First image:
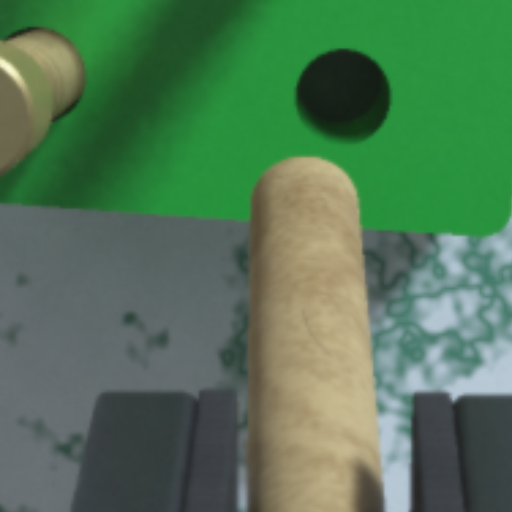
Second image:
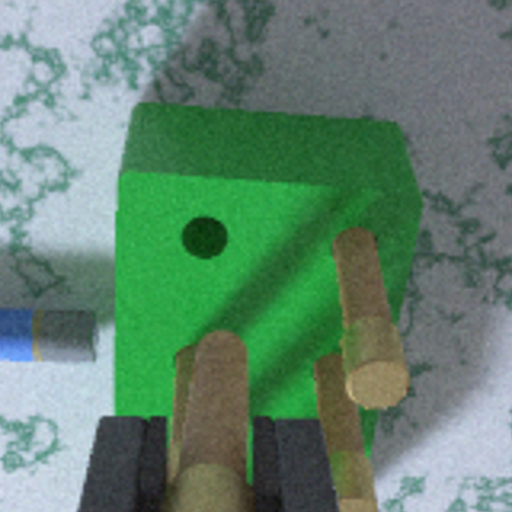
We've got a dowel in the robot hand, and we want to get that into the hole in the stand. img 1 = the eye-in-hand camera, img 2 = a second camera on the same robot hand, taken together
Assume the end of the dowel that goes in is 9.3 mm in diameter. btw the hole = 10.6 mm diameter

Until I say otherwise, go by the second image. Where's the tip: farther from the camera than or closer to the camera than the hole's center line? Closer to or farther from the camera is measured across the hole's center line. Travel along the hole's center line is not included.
closer
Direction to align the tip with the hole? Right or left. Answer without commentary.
left
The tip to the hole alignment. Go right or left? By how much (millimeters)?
left, 4.2 mm
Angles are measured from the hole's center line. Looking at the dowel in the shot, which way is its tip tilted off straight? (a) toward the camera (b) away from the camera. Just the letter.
b
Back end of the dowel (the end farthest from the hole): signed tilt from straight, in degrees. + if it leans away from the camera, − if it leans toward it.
-17.5°
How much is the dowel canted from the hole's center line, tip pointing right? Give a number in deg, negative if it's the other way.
1.3
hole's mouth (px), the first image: [343, 97]
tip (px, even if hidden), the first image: [304, 201]
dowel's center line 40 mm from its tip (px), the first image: [313, 436]
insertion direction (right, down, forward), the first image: [-0.01, -0.24, 0.97]
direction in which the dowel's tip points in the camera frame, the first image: [-0.03, -0.52, 0.85]
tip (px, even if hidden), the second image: [222, 354]
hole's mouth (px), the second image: [204, 237]
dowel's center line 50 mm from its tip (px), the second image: [213, 459]
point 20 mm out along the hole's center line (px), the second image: [202, 284]
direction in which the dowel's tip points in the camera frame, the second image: [0.03, -0.38, 0.93]
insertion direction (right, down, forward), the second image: [0.02, -0.64, 0.77]
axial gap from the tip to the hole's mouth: 52.8 mm
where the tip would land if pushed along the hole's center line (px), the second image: [224, 217]
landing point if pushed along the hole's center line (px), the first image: [303, 141]
